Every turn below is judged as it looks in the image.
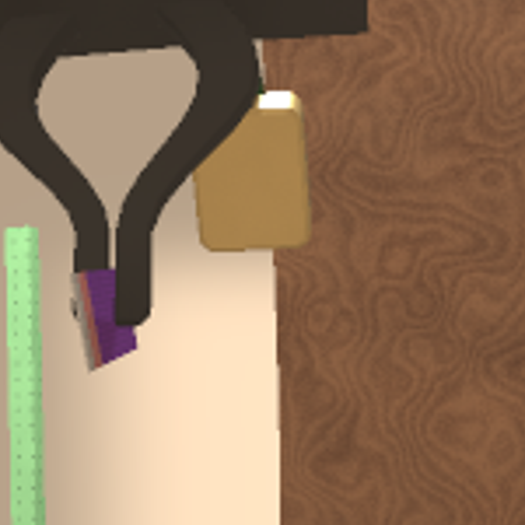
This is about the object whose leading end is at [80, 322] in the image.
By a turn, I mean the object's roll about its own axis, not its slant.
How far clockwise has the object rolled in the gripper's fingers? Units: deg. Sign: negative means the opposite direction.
-7
